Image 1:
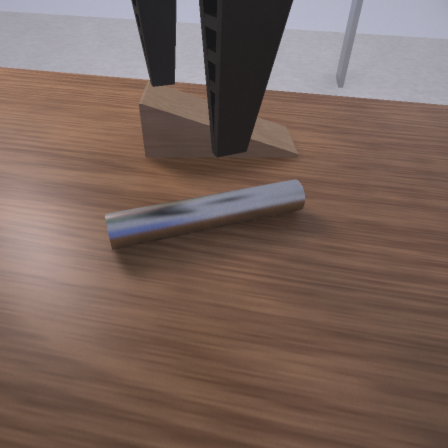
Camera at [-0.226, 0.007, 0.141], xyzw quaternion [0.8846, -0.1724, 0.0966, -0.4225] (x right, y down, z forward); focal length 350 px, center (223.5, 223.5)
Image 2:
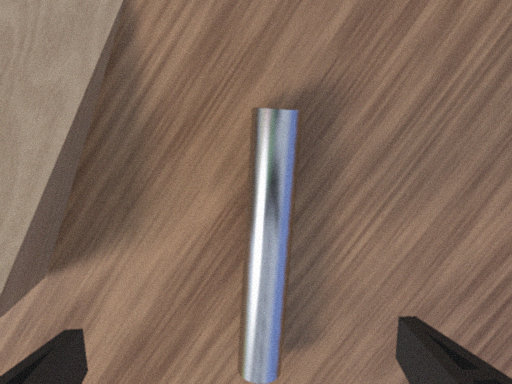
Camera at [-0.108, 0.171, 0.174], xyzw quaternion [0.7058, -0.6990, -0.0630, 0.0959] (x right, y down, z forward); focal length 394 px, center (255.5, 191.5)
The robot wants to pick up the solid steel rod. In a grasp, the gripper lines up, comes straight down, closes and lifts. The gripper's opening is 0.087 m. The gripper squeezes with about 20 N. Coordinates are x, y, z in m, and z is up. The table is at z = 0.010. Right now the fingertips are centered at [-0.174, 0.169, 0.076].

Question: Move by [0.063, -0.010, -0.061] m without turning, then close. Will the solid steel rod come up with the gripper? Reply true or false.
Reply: true

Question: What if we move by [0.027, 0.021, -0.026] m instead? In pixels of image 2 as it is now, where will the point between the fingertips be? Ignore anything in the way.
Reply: [178, 224]

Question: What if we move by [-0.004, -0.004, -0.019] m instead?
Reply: [253, 319]

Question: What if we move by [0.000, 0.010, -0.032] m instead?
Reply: [214, 290]

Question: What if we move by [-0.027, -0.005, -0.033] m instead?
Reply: [254, 353]
